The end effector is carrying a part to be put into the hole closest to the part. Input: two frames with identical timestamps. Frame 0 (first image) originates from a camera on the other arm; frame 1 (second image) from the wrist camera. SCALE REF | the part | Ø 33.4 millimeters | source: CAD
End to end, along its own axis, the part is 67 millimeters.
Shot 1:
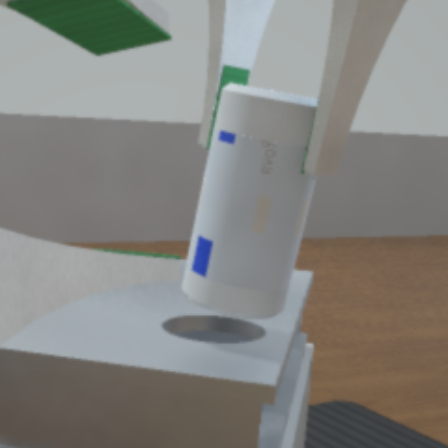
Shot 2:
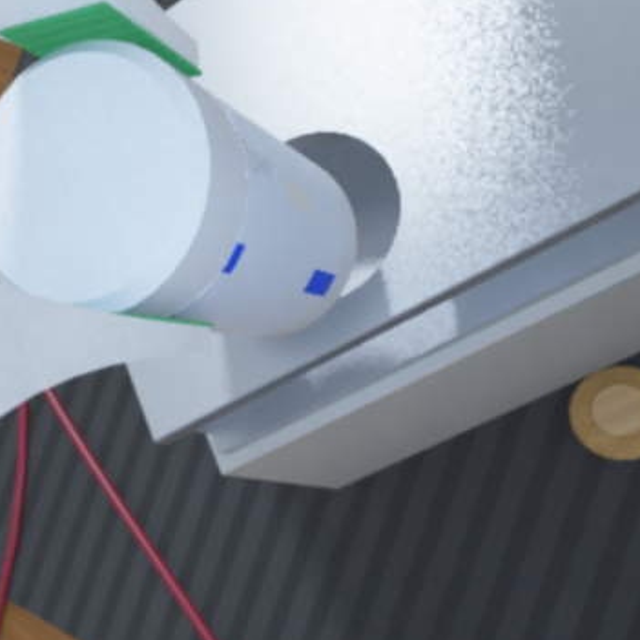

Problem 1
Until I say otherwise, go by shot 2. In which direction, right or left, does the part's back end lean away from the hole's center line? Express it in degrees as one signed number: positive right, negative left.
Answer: 1
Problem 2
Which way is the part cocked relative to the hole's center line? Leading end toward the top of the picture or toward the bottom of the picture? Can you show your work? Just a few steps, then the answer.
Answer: Leading end at [270, 247]
50 mm back along its center line: [142, 202]
If it were straight, that would be at [136, 146]
The difference has a component of 54.8 px toward the bottom of the picture
At about 6.96 px/mm, that's 54.8 / 6.96 = 7.9 mm
Its back end leans asin(7.9 / 50) = 9° that way, so its leading end points toward the top of the picture
Answer: up
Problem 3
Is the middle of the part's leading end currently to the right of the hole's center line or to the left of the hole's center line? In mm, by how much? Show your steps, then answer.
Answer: Leading end at [270, 247], hole at [310, 217]
Gap along the axis ≈ 11.3 mm
Pushed straight in, it lands at [291, 262]
Its miss has a component of 20.5 px left
Scale that way ≈ 4.93 px/mm
Offset = 20.5 / 4.93 = 4.2 mm
Answer: 4.2 mm left
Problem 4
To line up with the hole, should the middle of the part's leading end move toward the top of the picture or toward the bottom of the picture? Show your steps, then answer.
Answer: Leading end at [270, 247], hole at [310, 217]
Gap along the axis ≈ 11.3 mm
Pushed straight in, it lands at [291, 262]
Its miss has a component of 42.5 px toward the bottom of the picture
Scale that way ≈ 4.89 px/mm
Offset = 42.5 / 4.89 = 8.7 mm
Answer: up
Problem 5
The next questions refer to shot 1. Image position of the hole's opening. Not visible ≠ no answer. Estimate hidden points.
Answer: [213, 328]
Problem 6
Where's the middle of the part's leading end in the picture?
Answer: [231, 302]
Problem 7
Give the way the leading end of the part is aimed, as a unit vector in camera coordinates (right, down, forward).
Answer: [-0.17, 0.94, 0.28]
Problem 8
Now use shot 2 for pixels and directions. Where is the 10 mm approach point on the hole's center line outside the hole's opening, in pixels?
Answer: [292, 200]
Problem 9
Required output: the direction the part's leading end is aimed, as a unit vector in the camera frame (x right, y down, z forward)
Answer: [0.46, 0.01, 0.89]
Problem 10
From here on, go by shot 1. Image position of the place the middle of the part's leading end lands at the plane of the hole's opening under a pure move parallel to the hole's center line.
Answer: [228, 335]
